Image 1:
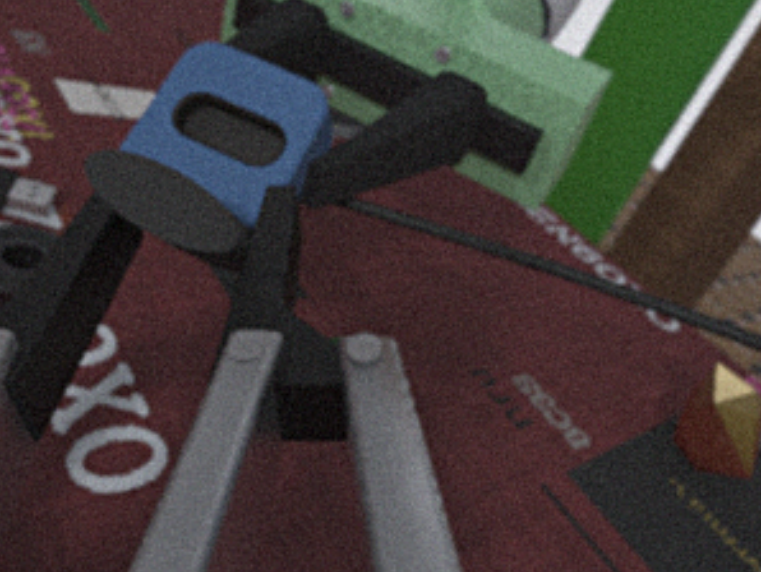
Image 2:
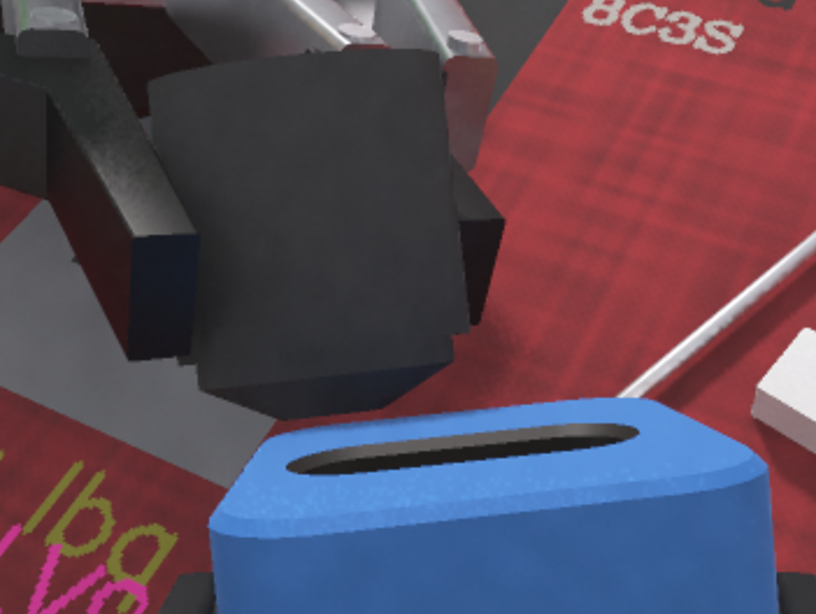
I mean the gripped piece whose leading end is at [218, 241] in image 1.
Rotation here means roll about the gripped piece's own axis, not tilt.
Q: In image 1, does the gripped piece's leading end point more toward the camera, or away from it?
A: away
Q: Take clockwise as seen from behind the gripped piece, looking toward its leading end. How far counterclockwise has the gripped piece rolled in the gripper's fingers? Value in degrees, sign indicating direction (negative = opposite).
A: -29
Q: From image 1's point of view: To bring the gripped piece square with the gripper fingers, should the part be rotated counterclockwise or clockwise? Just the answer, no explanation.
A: counterclockwise
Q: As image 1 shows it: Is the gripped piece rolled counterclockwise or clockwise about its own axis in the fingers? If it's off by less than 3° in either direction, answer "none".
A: clockwise
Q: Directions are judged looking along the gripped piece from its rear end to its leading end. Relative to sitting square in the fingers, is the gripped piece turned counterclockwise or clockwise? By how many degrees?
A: clockwise, 29°
